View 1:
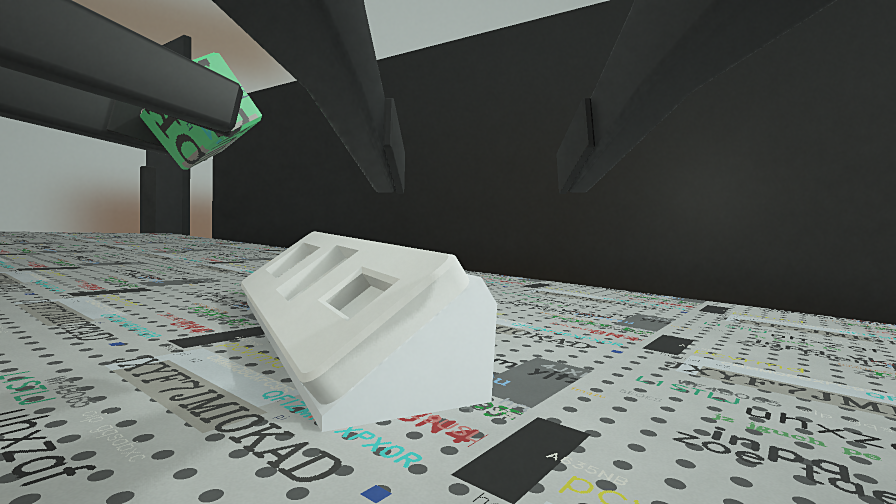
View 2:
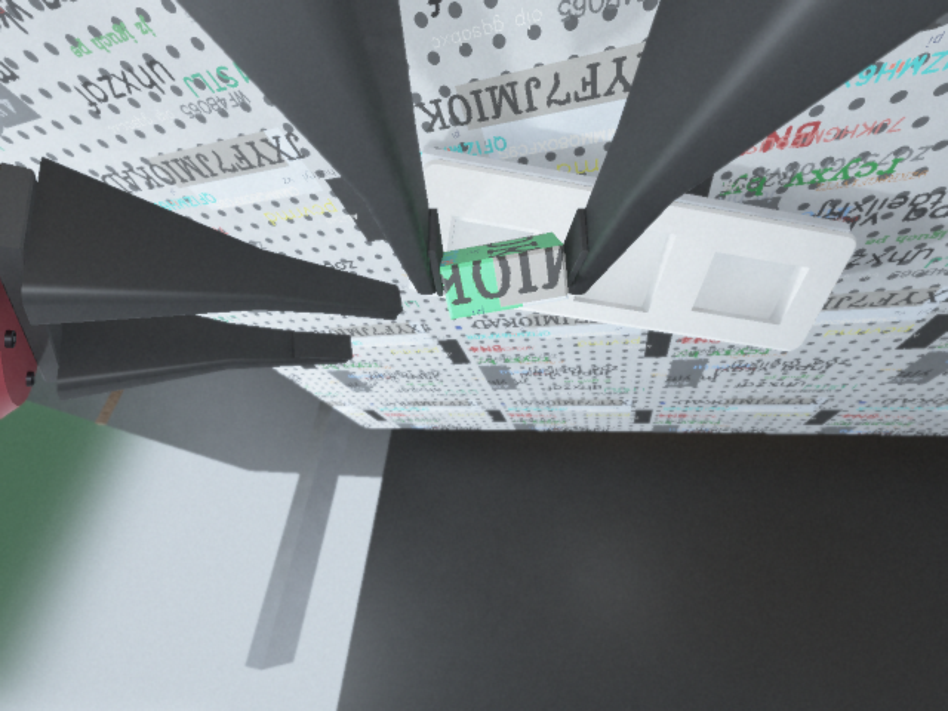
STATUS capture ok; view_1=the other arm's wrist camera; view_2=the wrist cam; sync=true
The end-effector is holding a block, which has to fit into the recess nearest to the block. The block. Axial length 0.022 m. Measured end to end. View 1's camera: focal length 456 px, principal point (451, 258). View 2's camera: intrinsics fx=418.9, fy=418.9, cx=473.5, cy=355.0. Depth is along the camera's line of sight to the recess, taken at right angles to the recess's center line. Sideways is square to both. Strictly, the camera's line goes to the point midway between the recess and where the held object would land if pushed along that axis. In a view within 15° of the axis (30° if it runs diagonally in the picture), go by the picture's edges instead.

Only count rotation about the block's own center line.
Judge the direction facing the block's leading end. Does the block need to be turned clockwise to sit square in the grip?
no
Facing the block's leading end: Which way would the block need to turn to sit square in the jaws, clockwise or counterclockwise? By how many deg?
10 degrees counterclockwise
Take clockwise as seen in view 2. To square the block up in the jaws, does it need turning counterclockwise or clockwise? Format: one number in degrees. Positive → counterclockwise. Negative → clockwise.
-10
